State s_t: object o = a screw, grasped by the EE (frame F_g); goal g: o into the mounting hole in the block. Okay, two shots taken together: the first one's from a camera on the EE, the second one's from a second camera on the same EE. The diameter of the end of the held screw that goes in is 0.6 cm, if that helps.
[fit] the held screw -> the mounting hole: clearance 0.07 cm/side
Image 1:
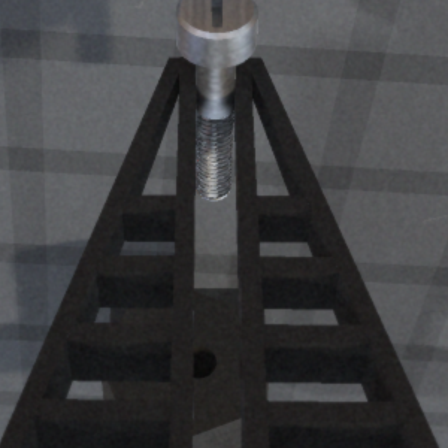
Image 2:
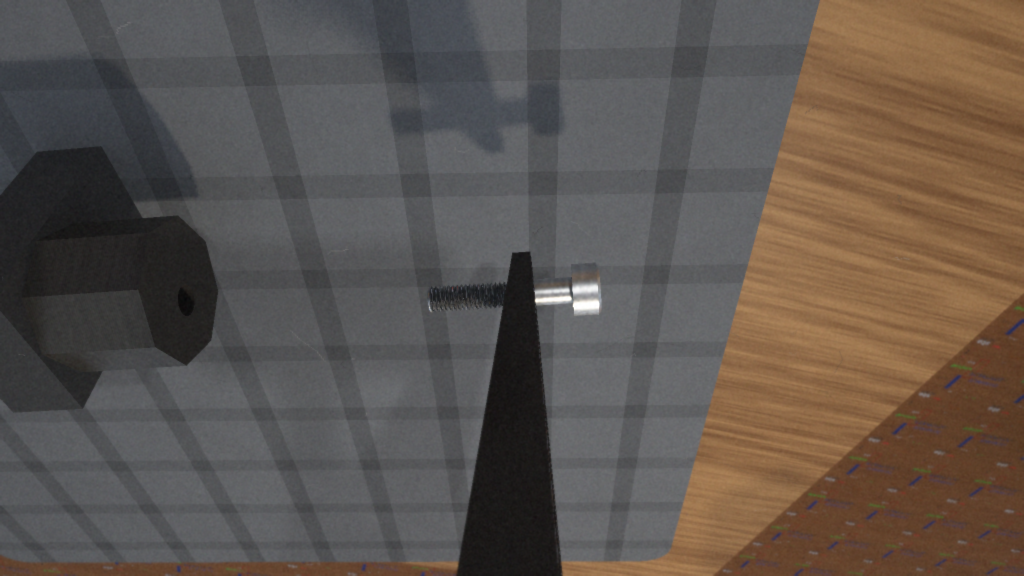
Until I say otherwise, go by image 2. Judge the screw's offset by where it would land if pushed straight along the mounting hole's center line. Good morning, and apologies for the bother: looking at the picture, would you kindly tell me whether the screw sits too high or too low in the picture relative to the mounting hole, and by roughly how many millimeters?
Too low, by 4 mm
